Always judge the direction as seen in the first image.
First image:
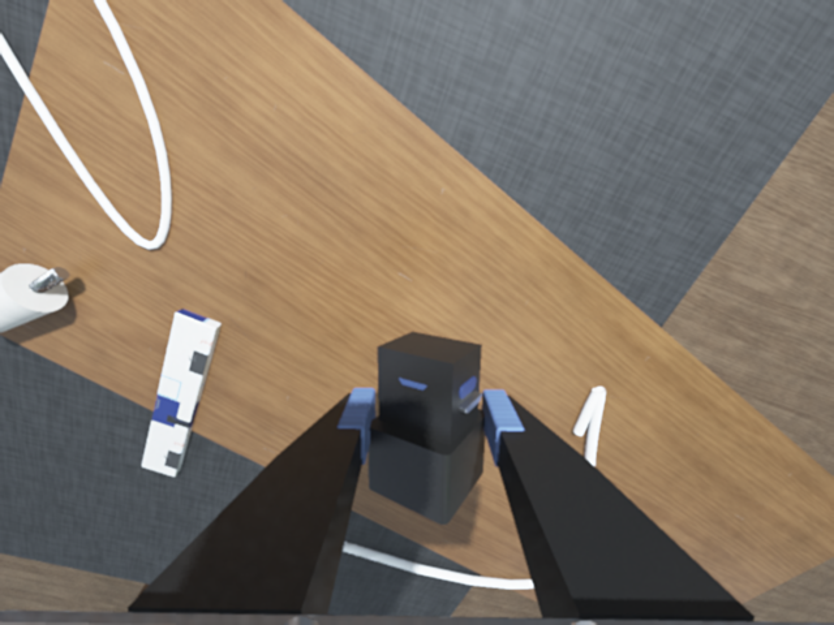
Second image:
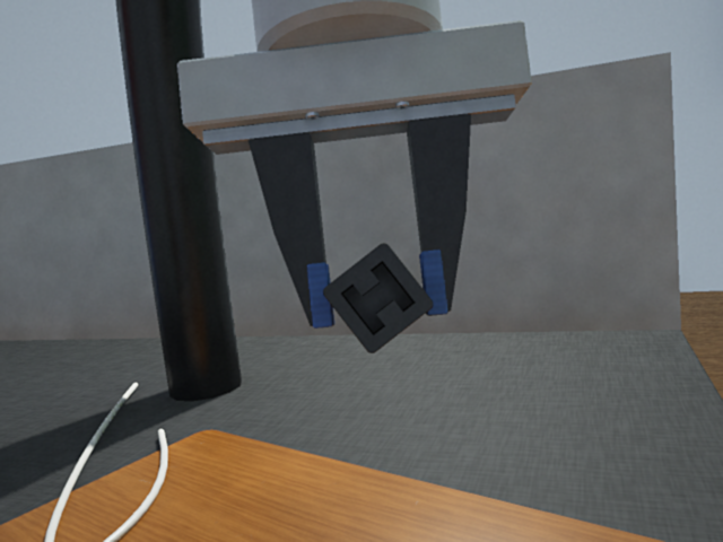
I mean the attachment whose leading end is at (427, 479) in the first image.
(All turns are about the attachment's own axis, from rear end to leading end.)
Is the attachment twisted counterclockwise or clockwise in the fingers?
Clockwise
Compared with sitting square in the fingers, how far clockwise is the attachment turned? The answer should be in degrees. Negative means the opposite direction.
32
